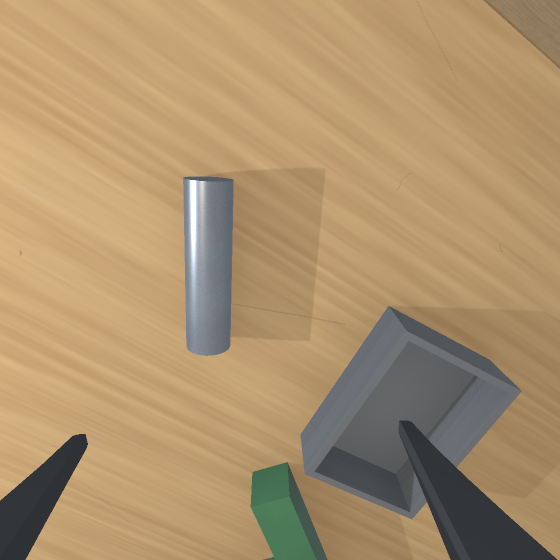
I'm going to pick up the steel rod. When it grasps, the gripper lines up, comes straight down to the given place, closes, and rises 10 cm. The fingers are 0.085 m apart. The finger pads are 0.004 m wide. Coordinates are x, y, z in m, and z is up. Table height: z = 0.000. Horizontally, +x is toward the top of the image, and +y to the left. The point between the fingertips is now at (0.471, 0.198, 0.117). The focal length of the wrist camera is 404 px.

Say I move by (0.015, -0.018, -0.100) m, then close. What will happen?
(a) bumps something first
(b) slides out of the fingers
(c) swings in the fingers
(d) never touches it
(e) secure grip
a

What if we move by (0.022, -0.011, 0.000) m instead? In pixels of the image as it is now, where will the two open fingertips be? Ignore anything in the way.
(115, 366) and (448, 352)

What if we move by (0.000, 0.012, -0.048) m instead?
(110, 351) and (331, 343)

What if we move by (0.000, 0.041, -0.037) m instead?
(14, 368) and (253, 358)
